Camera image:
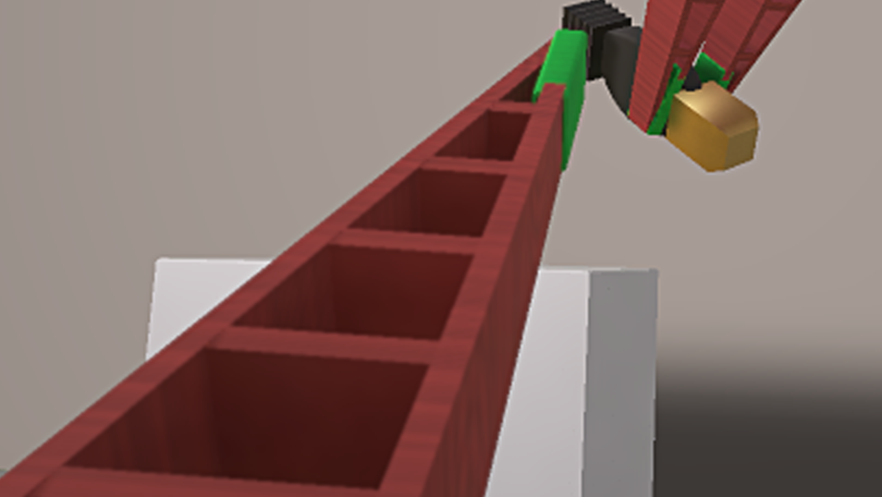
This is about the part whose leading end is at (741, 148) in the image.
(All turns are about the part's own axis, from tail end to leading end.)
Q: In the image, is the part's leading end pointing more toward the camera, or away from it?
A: toward
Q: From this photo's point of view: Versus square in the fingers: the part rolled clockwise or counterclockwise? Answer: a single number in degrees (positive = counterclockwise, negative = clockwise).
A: 17
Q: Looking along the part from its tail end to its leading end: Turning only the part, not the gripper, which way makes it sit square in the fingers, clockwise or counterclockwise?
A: counterclockwise
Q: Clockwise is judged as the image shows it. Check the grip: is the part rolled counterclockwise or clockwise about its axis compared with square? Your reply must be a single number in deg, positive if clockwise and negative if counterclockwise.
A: -17
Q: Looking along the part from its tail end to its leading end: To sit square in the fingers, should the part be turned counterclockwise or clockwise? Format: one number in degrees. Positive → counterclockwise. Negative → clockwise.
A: 17
